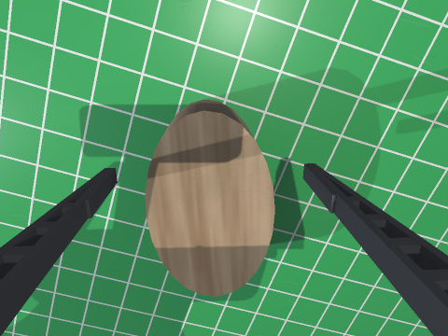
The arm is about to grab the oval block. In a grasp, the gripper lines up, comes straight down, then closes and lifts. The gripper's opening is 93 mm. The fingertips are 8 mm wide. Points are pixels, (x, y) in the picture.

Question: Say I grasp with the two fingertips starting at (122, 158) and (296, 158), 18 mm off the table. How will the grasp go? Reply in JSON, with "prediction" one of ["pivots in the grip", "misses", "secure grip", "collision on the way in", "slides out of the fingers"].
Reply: {"prediction": "secure grip"}
